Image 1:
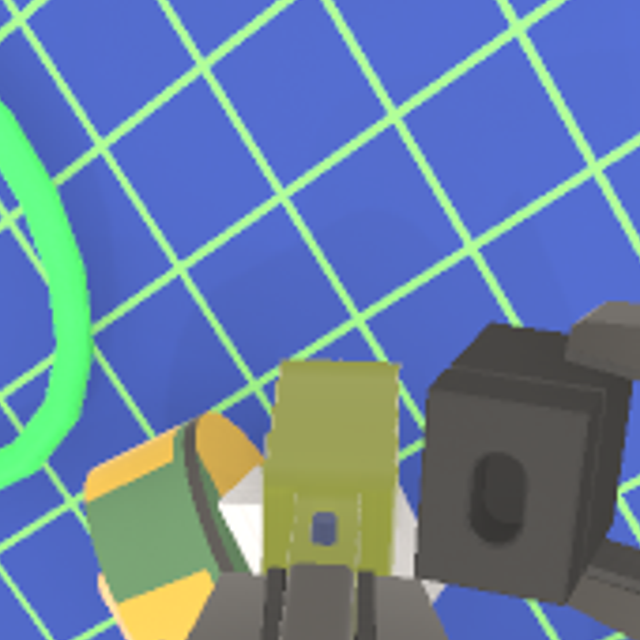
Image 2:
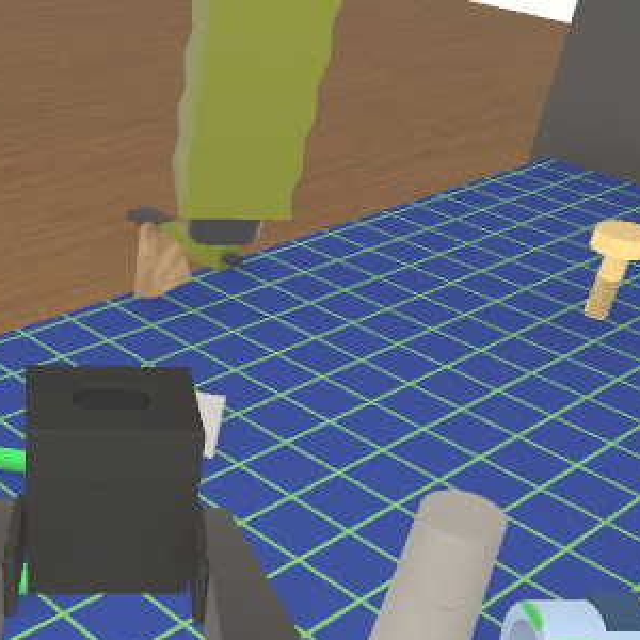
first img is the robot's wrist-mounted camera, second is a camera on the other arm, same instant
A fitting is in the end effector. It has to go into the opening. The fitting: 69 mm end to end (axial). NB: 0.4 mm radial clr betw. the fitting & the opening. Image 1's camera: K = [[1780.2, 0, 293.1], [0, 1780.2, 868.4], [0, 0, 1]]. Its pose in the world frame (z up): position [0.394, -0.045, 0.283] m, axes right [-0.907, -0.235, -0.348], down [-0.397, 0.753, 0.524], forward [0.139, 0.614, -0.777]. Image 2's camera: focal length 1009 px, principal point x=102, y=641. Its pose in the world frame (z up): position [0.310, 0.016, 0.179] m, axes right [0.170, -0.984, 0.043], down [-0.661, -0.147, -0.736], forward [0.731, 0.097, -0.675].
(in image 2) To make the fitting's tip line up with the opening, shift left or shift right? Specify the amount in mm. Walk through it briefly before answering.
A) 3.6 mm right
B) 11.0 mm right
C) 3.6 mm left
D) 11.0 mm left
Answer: Tip at x=222, y=232, opening at x=112, y=396
Gap along the axis ≈ 14.8 mm
Pushed straight in, it lands at x=207, y=352
Its miss has a component of 91.4 px right
Scale that way ≈ 8.29 px/mm
Offset = 91.4 / 8.29 = 11.0 mm
So: D
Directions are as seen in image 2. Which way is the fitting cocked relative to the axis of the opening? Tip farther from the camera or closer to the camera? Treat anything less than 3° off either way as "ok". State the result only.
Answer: Farther
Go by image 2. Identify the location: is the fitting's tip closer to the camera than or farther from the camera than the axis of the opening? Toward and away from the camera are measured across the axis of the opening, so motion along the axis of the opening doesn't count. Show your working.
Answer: Image 2: tip at x=222, y=232, opening at x=112, y=396
Image 1: tip at x=339, y=405, opening at x=496, y=501
Let g be the gap along the axis, d the offset away from image 2's camera, and s the offset to the right in image 2
s ≈ 11.0 mm
In image 2 it looks 19.1 mm out along the axis: 0.88 g + 0.47 d - 0.02 s = 19.1
In image 1 it looks -16.4 mm across the axis (right is positive): -0.93 d - 0.36 s = -16.4
Solving: g = 14.8 mm, d = 13.4 mm
So: Farther
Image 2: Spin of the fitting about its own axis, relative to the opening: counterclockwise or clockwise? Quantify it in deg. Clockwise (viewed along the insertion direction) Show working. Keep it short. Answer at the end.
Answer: Across its tip, its midline runs from x=187, y=232 to x=256, y=232
Matched to the opening, that would run from x=187, y=232 to x=256, y=233
So it's rolled about 1° counterclockwise
So: 1° counterclockwise
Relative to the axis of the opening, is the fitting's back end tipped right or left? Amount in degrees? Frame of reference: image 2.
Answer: 2° right
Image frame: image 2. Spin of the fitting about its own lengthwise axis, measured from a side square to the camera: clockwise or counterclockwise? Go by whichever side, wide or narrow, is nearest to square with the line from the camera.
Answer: Counterclockwise
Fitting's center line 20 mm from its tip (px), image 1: x=332, y=494
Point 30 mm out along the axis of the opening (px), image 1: x=401, y=628
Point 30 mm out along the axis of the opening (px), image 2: x=127, y=114
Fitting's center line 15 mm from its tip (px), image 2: x=244, y=108
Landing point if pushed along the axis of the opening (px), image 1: x=391, y=356
